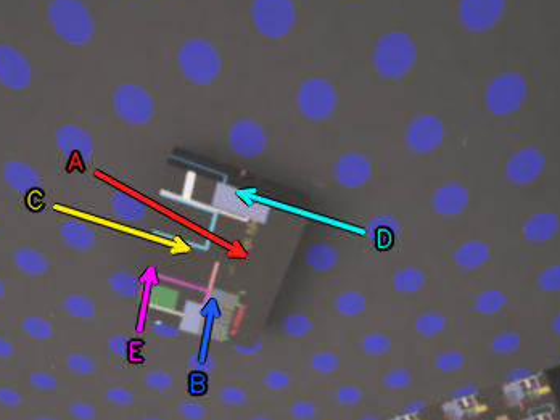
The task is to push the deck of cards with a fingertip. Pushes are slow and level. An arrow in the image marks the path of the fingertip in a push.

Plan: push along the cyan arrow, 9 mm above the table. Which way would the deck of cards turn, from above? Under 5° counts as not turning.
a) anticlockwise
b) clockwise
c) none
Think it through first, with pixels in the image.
The push goes from (362, 231) to (239, 192).
In the image, it goes mostly left.
The center of mass is at (218, 259).
The push's line passes above the center of mass.
Pushing left, above the center of mass, turns it counterclockwise.
Answer: a
